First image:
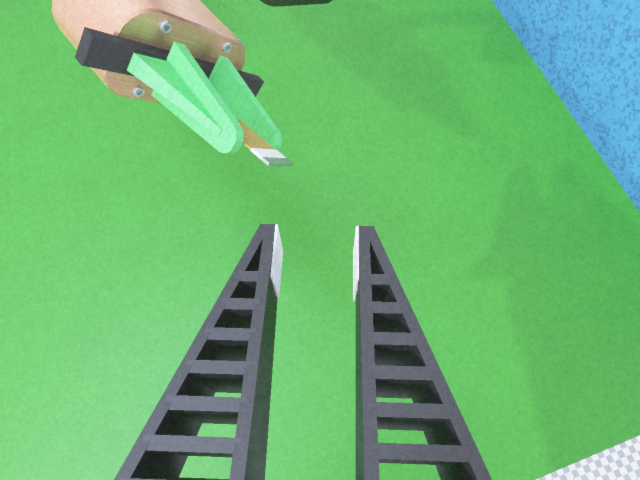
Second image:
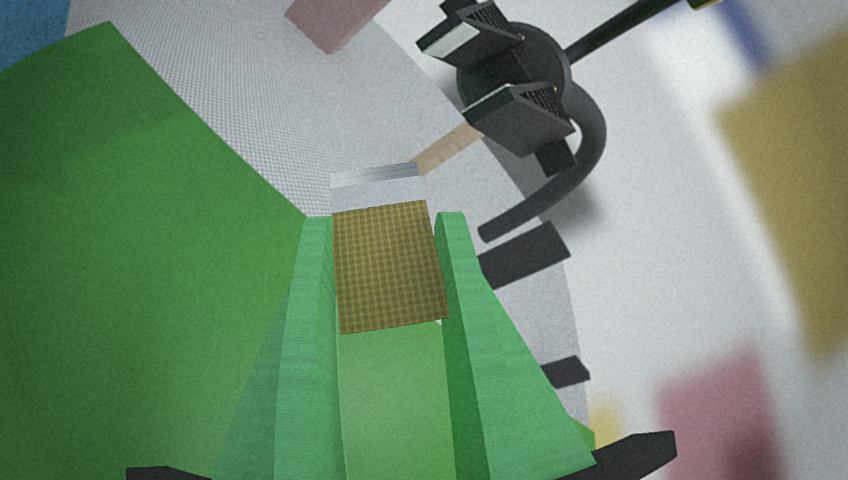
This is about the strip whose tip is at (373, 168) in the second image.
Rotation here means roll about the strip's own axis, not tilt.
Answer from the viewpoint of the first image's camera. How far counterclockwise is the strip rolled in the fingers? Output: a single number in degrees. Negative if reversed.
-4
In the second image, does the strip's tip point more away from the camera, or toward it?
Away
